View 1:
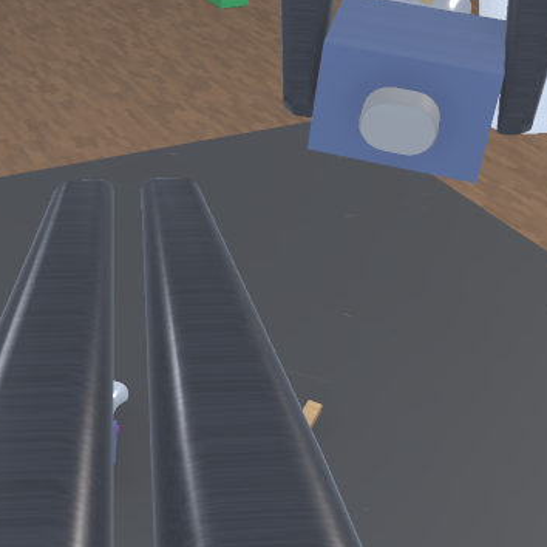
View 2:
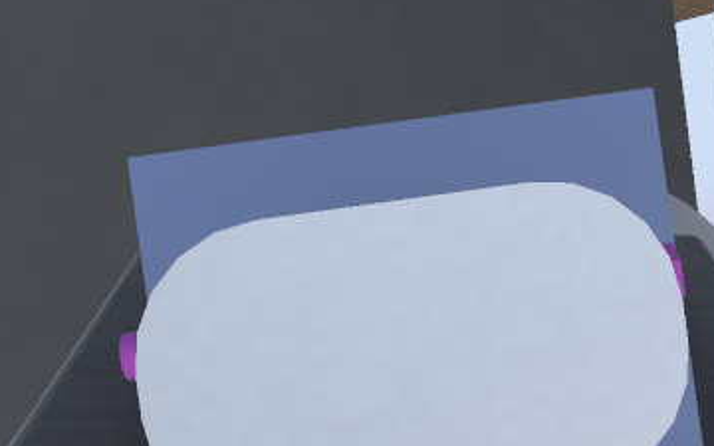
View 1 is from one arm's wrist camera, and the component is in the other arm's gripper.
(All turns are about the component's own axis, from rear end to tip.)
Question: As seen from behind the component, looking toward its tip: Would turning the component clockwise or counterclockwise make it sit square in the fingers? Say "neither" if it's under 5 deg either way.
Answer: Clockwise
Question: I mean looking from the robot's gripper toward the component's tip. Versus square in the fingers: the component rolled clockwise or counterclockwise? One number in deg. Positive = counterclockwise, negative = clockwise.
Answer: 7
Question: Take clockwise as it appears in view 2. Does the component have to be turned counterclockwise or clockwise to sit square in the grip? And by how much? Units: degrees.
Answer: Clockwise, 7 deg
